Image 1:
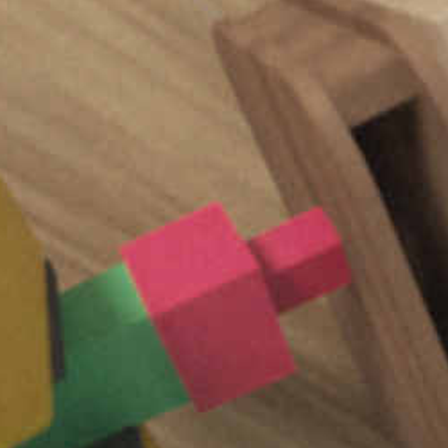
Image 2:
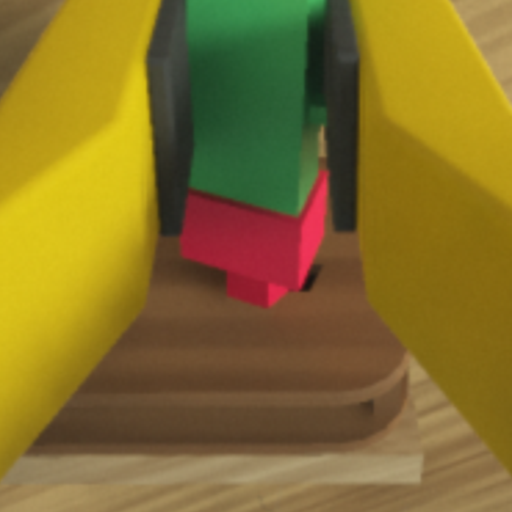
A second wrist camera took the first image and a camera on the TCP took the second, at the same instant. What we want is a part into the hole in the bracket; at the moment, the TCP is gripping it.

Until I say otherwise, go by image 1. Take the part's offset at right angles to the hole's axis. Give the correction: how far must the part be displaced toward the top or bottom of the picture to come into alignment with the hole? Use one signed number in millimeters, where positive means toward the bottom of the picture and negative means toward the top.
-5 mm

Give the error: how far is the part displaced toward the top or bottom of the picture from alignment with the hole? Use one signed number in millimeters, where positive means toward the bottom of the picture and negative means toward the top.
+5 mm

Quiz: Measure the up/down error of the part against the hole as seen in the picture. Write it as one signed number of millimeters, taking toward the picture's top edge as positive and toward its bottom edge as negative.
-5 mm

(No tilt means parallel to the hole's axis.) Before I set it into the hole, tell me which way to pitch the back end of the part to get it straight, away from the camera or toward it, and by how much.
Away from the camera by 2°

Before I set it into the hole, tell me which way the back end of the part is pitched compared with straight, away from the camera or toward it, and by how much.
Toward the camera by 2°

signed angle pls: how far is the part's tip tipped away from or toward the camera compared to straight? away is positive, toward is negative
+2°

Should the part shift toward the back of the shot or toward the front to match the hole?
Toward the back

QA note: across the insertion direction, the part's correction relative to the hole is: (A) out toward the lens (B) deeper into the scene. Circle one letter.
B

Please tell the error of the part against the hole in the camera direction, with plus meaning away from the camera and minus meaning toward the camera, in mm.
-1 mm
